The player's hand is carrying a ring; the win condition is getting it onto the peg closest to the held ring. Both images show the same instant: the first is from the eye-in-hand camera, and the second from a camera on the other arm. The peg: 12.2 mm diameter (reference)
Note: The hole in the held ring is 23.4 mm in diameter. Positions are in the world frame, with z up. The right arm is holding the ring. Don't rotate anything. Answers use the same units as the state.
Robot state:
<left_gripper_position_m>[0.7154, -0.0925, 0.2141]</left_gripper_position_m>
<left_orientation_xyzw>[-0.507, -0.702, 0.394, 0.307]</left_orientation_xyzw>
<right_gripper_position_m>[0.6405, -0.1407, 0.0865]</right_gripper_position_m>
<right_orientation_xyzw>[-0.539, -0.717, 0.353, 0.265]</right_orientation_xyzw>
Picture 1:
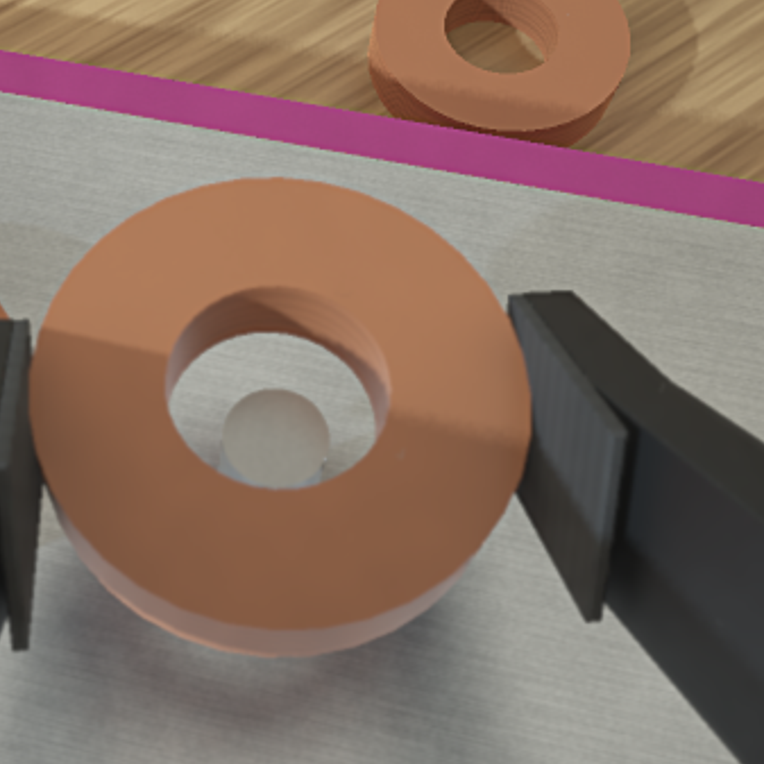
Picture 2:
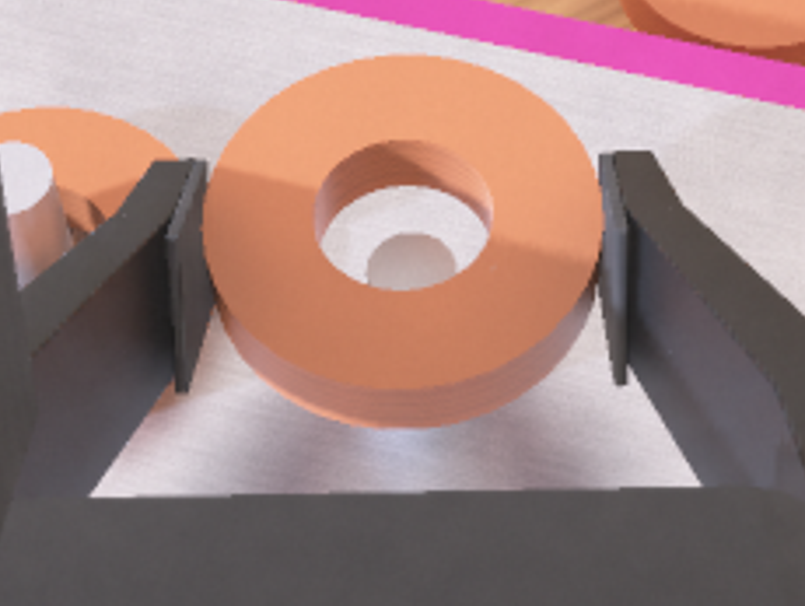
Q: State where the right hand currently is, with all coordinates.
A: [0.6405, -0.1407, 0.0865]
